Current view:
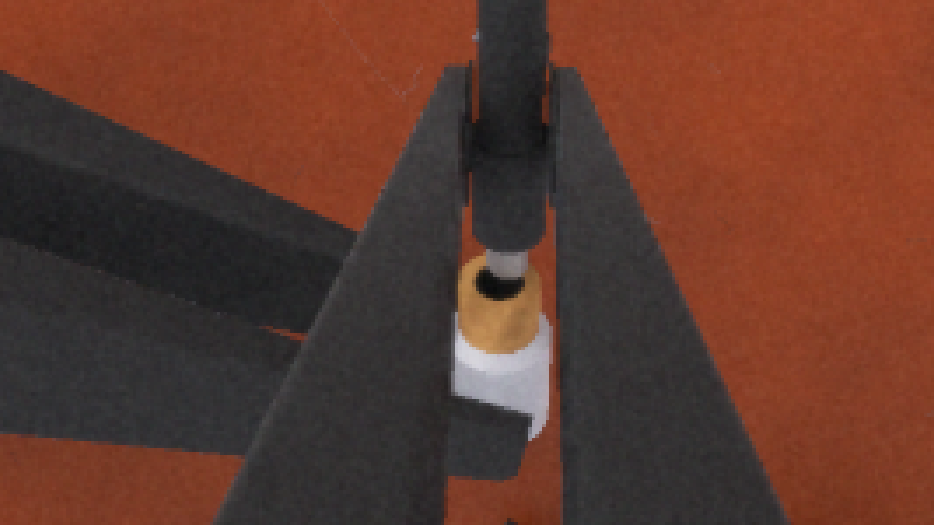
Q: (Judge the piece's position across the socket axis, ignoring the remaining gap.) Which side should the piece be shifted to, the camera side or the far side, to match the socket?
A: The camera side, 1.0 mm.
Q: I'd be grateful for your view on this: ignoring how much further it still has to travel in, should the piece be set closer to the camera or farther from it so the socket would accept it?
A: closer
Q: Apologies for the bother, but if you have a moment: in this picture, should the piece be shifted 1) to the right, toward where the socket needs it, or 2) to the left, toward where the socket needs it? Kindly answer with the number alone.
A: 2
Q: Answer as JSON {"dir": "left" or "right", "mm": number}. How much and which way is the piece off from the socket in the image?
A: {"dir": "right", "mm": 1.0}
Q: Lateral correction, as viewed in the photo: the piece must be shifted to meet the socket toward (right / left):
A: Left
